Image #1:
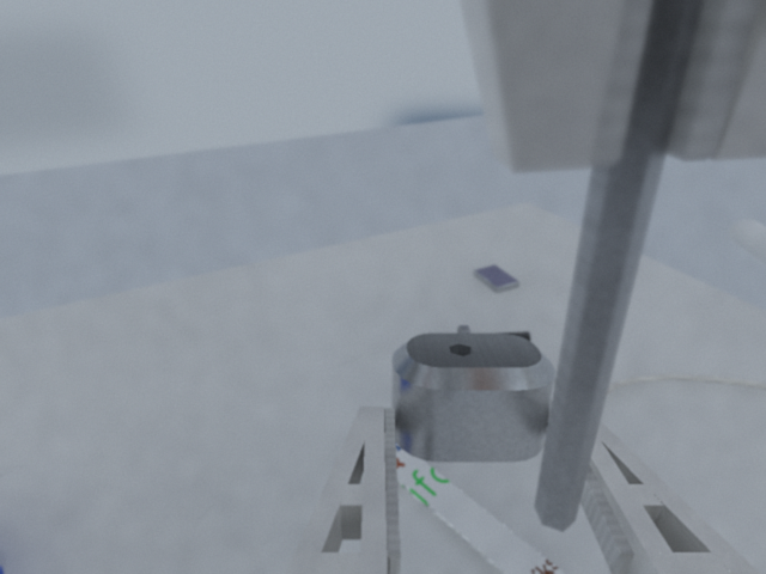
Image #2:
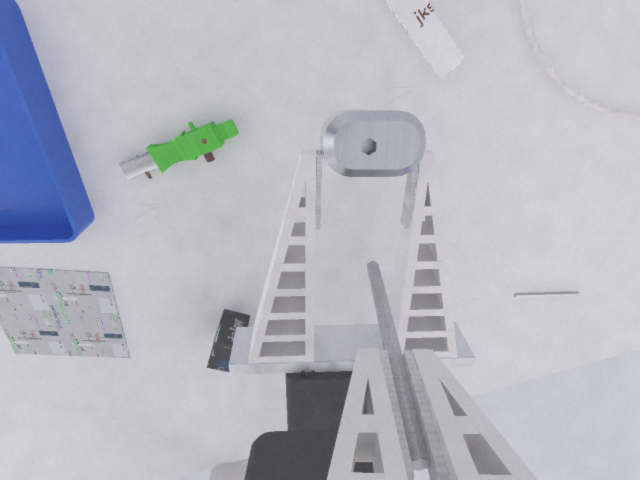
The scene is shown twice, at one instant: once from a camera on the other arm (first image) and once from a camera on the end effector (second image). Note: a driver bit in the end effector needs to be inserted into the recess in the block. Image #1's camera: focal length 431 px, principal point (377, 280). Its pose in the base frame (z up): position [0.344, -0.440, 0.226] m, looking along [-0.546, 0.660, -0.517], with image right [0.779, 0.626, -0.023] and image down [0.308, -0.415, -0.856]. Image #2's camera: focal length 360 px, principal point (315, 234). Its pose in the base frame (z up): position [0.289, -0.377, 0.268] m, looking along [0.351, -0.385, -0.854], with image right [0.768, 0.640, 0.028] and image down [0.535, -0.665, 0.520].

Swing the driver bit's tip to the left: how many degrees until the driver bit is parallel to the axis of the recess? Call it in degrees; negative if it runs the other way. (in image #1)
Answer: 1
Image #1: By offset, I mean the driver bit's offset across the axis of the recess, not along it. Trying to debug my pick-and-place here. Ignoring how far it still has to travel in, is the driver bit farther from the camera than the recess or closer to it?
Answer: Closer
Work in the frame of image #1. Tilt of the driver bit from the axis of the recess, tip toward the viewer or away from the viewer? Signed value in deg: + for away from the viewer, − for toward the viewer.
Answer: 9
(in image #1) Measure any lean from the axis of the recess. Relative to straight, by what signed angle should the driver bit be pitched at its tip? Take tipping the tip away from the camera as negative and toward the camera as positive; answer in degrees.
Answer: +9°
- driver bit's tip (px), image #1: (554, 514)
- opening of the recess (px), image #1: (461, 349)
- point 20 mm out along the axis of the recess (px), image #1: (469, 232)
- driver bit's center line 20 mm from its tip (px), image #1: (589, 342)
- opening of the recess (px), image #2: (369, 146)
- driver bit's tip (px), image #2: (372, 265)
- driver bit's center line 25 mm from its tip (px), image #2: (387, 326)
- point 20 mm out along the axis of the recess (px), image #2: (388, 157)
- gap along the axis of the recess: 0.4 mm
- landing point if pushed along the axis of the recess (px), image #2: (372, 265)
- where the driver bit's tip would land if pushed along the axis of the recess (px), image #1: (553, 517)
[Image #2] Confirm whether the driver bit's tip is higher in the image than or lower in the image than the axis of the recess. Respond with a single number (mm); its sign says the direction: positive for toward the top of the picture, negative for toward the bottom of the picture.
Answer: -32.9
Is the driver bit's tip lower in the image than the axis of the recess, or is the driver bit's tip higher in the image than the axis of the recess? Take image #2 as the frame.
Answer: lower
